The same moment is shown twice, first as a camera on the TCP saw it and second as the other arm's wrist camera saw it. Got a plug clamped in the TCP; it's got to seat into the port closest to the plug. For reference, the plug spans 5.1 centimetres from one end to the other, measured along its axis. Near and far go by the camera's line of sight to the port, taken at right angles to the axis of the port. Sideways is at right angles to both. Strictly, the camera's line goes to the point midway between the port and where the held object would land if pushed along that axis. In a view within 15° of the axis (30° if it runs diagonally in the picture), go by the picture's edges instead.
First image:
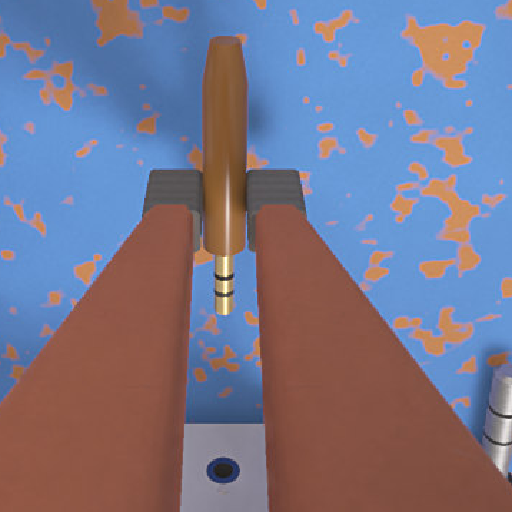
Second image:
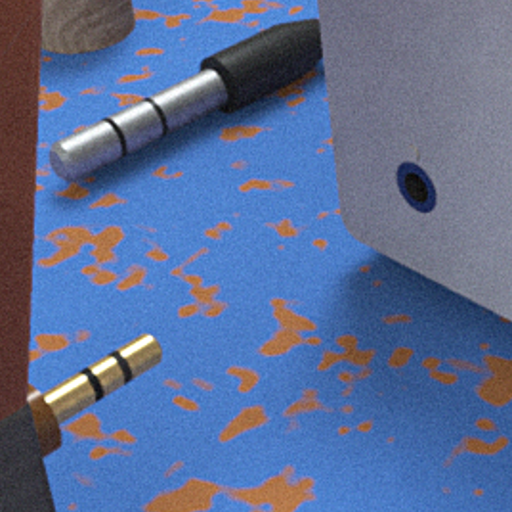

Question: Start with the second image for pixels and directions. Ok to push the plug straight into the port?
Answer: Yes. It's lined up and straight, so slide it straight in.
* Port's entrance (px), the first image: (223, 470)
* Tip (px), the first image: (223, 311)
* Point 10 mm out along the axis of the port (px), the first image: (223, 432)
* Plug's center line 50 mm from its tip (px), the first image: (225, 45)
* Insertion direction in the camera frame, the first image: [0.00, 0.91, 0.42]
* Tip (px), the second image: (155, 346)
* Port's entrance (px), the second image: (416, 187)
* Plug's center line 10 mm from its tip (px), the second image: (74, 394)
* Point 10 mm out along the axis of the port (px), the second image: (356, 224)
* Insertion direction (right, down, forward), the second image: [0.71, -0.37, 0.59]
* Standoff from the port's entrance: 38.8 mm
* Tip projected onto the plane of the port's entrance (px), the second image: (415, 187)
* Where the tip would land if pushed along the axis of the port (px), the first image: (223, 470)
